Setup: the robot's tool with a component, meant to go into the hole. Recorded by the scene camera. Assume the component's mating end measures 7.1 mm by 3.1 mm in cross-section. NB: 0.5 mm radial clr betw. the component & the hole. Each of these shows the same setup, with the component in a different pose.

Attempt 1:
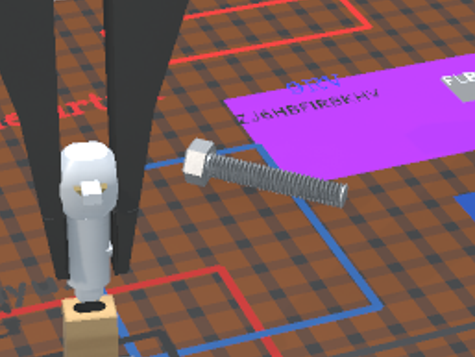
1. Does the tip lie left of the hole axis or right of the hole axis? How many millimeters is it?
0.0 mm

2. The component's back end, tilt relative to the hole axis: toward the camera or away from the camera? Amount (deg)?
0 degrees

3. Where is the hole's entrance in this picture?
[89, 306]

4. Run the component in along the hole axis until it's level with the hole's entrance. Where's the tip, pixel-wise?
[89, 306]

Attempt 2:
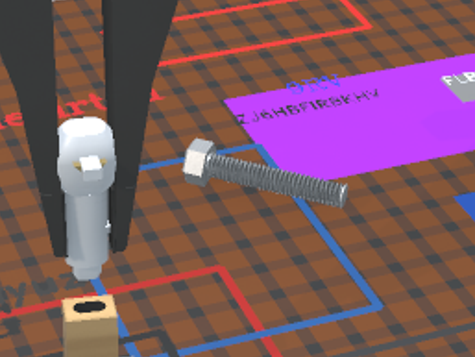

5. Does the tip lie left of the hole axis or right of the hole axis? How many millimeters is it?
0.3 mm left

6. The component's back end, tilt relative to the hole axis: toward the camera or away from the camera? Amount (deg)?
0 degrees

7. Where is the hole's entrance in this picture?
[89, 306]

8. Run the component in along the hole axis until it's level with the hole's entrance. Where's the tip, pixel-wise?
[88, 301]

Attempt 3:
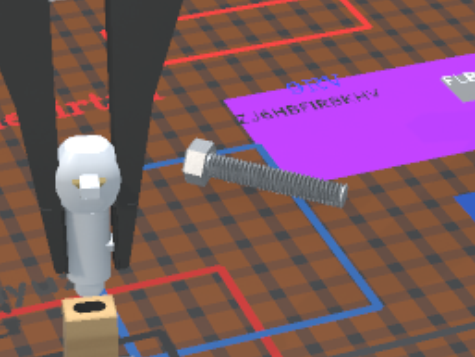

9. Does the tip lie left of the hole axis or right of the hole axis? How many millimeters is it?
0.1 mm right

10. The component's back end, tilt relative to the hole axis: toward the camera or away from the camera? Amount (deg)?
0 degrees

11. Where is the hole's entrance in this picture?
[89, 306]

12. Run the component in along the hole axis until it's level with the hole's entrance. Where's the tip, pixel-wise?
[89, 310]

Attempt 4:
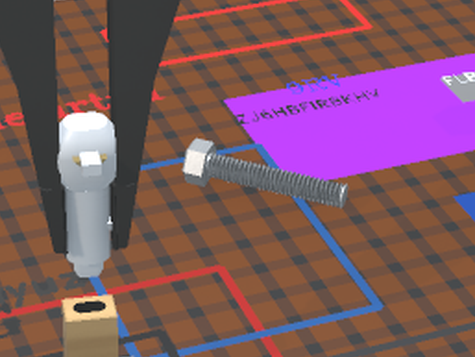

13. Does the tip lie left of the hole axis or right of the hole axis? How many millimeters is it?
0.0 mm

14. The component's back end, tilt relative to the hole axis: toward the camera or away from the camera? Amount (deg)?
0 degrees

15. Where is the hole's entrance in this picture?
[89, 306]

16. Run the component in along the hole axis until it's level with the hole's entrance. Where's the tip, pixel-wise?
[89, 307]

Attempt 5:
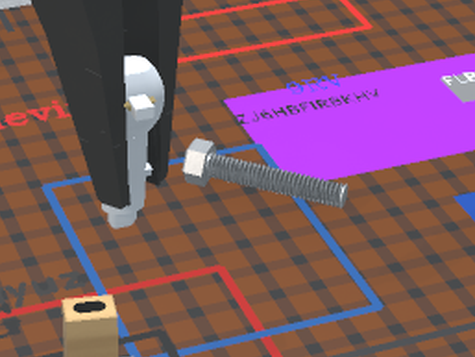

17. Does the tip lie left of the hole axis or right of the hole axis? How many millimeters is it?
8.0 mm right

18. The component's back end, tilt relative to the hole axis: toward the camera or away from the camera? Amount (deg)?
0 degrees

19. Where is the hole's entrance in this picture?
[89, 306]

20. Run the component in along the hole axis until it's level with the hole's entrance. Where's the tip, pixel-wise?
[122, 296]

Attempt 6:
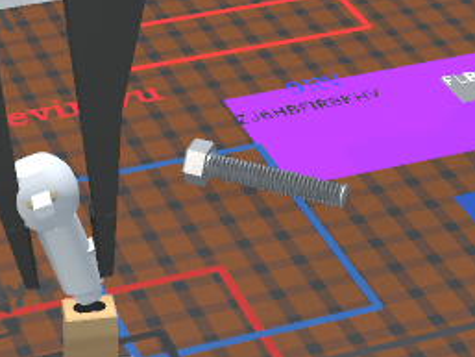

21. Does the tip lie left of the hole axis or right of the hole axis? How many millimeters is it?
0.4 mm right

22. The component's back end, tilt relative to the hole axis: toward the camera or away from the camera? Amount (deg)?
2 degrees toward

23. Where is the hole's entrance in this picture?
[89, 306]

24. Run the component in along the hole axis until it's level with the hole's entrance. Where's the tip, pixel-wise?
[91, 307]

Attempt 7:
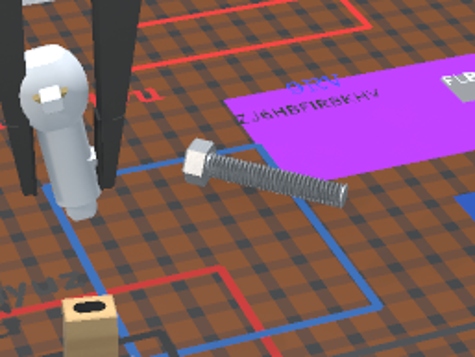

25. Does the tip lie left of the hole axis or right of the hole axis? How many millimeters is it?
0.8 mm left

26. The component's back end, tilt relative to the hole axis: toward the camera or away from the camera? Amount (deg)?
1 degree toward

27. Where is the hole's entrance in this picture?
[89, 306]

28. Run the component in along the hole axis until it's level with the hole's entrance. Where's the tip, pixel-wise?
[86, 317]

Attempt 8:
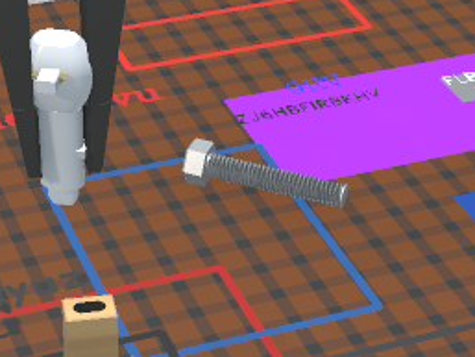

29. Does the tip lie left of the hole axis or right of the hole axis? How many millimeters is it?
5.4 mm left

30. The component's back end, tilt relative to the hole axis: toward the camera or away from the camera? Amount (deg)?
0 degrees

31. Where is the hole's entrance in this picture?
[89, 306]

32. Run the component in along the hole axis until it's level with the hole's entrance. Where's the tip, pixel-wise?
[67, 296]
